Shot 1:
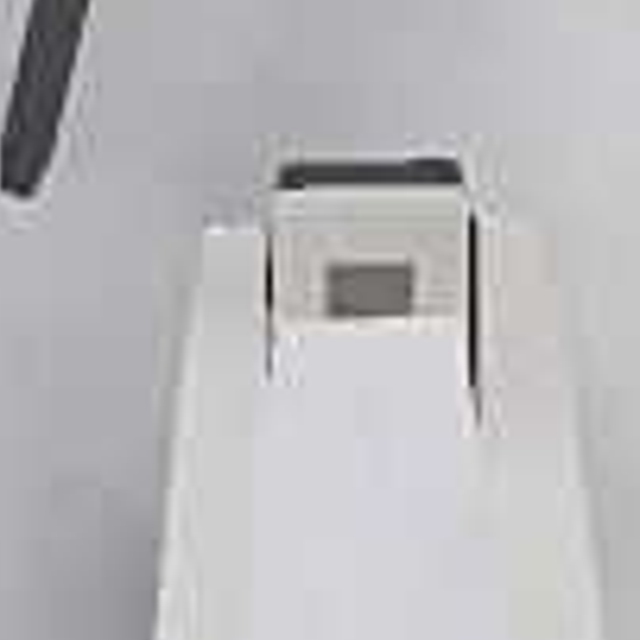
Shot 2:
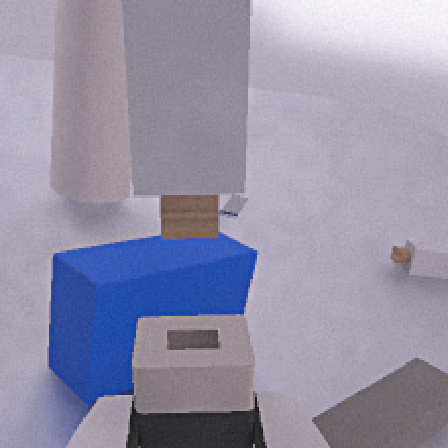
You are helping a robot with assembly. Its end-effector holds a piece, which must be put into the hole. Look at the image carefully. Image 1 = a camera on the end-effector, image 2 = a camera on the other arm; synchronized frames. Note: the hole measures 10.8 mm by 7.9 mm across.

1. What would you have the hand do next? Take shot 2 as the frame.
It's lined up and straight, so push it straight in.
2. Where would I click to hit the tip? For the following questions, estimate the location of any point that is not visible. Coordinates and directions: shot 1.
(369, 364)
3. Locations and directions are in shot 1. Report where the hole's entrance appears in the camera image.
(370, 295)
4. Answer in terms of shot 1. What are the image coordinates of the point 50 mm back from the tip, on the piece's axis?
(374, 582)
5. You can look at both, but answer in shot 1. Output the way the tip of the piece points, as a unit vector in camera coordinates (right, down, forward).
[0.00, -0.40, 0.92]
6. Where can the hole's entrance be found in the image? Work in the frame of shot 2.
(192, 338)
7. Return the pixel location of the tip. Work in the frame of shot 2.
(189, 231)
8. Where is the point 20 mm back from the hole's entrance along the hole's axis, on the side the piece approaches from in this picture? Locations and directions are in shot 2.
(190, 248)
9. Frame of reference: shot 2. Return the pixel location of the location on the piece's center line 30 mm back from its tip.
(187, 61)
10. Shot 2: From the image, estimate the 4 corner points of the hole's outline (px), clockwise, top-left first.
(167, 330), (218, 328), (220, 348), (166, 349)
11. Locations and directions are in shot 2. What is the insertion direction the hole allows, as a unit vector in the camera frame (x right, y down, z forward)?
[0.03, 0.89, 0.46]
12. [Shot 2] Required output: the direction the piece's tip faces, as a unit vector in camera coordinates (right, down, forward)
[0.02, 0.88, 0.47]
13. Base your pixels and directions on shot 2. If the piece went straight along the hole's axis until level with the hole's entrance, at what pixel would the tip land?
(192, 339)
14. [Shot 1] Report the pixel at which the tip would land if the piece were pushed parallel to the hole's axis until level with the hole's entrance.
(370, 296)
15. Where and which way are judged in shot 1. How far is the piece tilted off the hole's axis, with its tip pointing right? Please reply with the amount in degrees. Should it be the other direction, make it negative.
-1
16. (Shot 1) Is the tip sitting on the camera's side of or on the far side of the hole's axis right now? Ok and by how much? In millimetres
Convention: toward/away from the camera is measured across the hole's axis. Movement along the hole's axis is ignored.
0 mm
